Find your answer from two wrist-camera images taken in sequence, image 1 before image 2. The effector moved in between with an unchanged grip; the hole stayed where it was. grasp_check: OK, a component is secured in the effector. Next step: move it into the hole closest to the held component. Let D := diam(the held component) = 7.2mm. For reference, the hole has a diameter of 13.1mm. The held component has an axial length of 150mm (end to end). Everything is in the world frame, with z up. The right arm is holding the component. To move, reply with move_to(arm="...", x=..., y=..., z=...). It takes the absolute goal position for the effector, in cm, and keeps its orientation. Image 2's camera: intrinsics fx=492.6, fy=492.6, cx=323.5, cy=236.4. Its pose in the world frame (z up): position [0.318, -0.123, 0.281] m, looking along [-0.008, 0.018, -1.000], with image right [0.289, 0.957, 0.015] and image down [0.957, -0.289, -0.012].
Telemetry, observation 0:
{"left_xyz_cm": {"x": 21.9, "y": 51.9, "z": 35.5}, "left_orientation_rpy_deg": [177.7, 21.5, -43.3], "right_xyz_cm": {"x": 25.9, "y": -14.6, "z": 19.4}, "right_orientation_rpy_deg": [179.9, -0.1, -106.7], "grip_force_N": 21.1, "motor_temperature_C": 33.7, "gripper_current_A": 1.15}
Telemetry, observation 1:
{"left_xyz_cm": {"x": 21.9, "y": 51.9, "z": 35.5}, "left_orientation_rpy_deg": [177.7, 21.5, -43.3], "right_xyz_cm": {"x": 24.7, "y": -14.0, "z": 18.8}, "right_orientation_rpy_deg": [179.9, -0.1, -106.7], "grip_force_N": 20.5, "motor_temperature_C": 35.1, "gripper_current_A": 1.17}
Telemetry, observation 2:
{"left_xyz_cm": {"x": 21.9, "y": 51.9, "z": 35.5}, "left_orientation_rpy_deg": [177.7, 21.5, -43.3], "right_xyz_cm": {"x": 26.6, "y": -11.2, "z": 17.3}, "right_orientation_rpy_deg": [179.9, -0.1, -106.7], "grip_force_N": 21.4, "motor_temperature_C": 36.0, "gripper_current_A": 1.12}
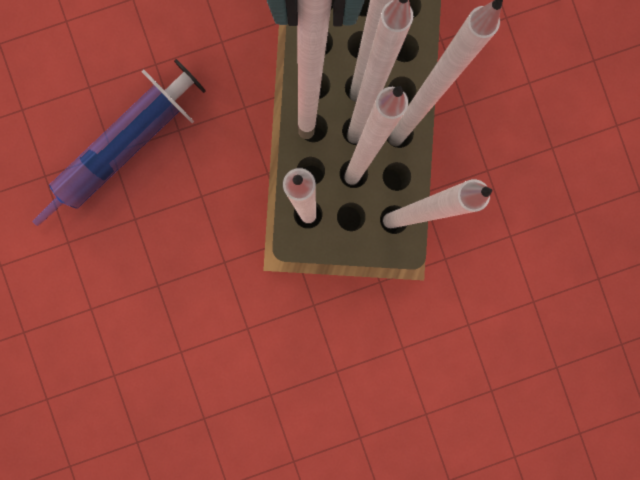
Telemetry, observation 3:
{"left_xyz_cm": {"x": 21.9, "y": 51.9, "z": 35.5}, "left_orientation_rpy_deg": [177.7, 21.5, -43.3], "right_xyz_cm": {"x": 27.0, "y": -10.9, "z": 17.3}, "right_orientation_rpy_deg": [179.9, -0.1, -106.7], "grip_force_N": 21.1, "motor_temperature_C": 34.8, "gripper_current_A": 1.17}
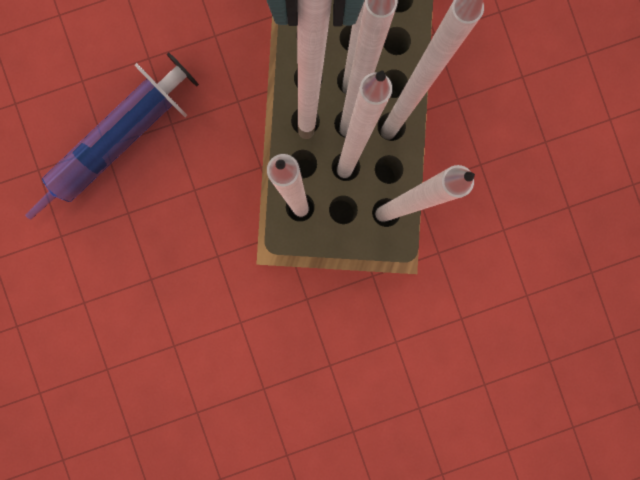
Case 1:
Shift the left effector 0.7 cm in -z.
move_to(arm="left", x=21.9, y=51.9, z=34.8)
